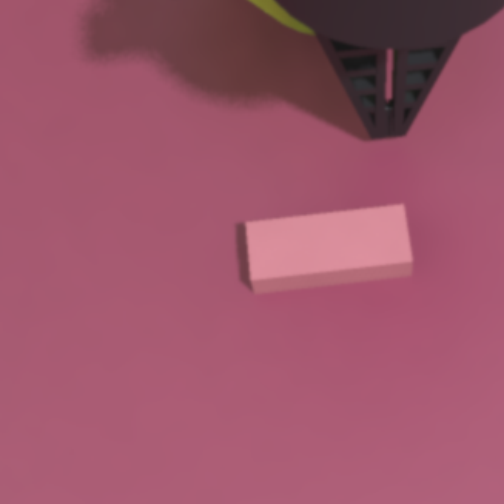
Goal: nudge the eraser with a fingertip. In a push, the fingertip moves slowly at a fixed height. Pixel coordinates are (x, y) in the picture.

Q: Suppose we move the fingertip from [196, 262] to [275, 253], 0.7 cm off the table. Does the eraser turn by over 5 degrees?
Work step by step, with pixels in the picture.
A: In the picture, it goes mostly right.
The center of mass is at [329, 249].
The push's line passes through the center of mass.
Pushing right, through the center of mass, slides it with almost no turn.
Answer: No
